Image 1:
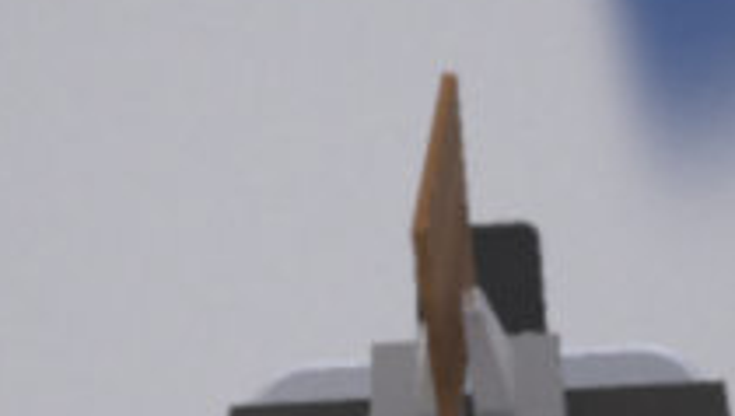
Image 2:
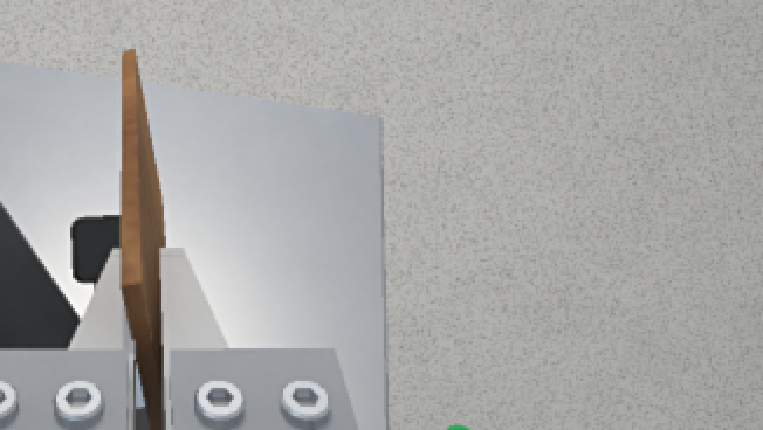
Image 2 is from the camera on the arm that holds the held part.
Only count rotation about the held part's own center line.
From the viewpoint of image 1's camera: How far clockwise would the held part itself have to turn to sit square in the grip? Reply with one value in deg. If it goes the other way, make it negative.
-9
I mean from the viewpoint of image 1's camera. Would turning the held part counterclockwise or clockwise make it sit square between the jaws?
counterclockwise
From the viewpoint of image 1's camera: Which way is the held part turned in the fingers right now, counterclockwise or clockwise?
clockwise
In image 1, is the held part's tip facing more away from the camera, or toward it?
toward
